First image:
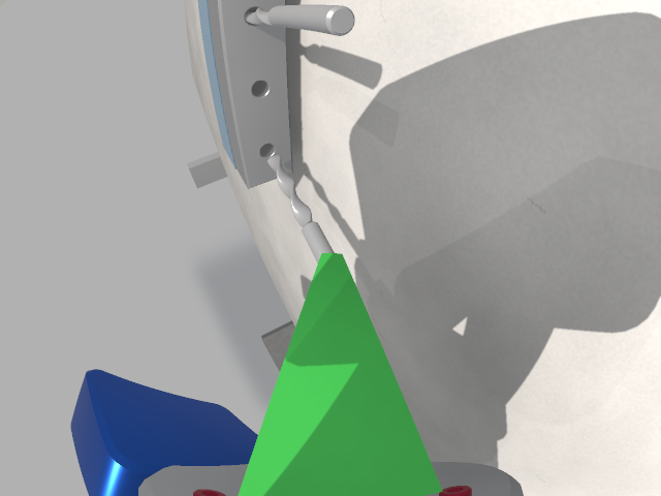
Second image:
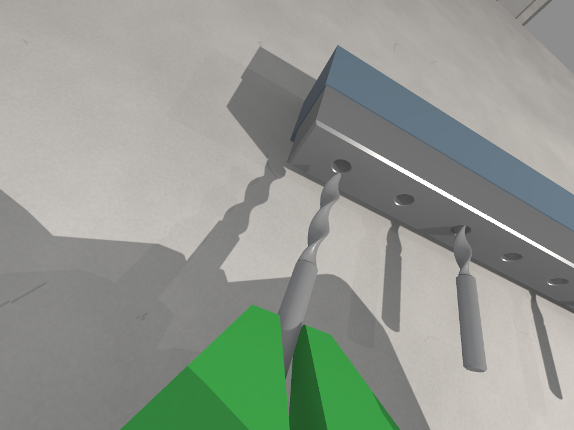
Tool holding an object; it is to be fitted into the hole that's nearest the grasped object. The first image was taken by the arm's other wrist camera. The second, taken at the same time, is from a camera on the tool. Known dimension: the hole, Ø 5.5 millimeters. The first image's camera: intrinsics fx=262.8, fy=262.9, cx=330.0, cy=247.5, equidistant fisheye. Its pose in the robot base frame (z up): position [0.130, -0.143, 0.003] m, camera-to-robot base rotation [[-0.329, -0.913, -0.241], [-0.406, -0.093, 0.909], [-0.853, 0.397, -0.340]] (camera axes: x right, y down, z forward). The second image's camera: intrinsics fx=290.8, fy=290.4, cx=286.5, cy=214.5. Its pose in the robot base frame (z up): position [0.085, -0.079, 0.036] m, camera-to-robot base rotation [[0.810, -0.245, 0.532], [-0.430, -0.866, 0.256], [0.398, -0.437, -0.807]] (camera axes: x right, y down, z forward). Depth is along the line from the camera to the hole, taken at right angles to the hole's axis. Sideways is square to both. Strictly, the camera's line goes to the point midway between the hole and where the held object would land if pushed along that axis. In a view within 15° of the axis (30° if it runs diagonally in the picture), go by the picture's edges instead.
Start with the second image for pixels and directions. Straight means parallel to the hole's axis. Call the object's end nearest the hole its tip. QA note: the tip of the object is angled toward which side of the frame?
Right
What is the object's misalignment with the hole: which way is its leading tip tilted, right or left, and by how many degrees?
Right, 4 degrees
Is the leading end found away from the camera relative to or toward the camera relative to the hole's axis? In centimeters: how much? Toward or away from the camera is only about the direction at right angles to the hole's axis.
Away, 0.01 cm
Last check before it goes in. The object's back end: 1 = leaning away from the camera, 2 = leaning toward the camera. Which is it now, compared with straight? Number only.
2
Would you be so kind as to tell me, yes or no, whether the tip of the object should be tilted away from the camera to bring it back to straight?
No
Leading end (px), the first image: (274, 158)
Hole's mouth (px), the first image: (267, 150)
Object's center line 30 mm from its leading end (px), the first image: (308, 223)
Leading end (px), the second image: (335, 178)
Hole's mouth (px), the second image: (341, 166)
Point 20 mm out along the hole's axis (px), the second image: (330, 221)
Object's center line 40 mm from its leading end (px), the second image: (295, 302)
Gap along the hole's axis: 0.49 cm
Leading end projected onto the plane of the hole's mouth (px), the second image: (338, 166)
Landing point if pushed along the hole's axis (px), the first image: (269, 152)
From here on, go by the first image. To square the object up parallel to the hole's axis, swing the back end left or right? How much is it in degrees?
Right, 8 degrees
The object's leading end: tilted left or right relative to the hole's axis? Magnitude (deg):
Right, 8 degrees
